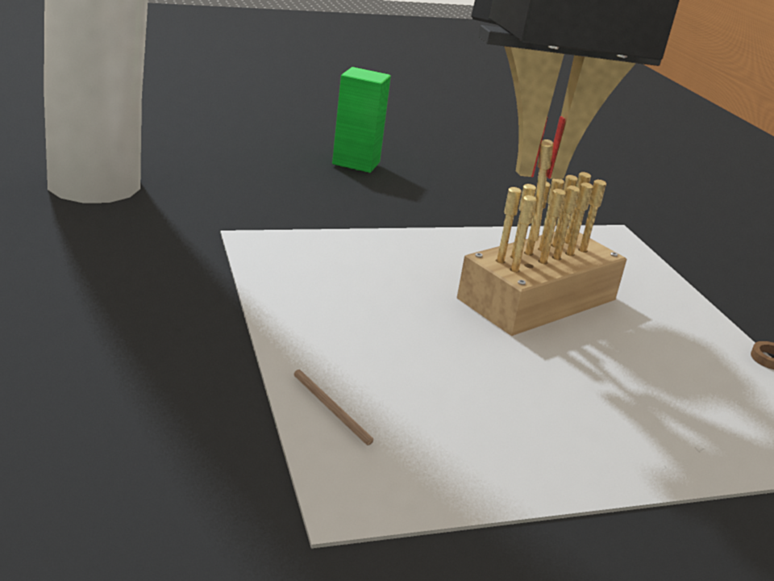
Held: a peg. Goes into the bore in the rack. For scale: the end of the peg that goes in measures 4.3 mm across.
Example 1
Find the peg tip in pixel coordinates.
[534, 239]

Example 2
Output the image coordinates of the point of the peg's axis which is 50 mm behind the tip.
[544, 158]

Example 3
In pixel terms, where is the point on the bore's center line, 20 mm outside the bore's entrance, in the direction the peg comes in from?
[536, 232]

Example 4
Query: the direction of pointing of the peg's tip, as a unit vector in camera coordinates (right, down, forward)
[0.00, 0.77, 0.64]

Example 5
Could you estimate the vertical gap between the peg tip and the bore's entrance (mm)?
15.9 mm

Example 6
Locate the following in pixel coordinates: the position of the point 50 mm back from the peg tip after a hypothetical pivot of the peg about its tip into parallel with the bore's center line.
[554, 151]

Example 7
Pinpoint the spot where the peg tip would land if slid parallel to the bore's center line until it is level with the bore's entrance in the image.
[528, 265]

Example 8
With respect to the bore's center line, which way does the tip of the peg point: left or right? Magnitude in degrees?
Right, 4°

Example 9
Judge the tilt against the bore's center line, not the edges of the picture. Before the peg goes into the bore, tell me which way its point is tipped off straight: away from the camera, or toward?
Away

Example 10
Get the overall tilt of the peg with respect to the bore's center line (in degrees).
12°
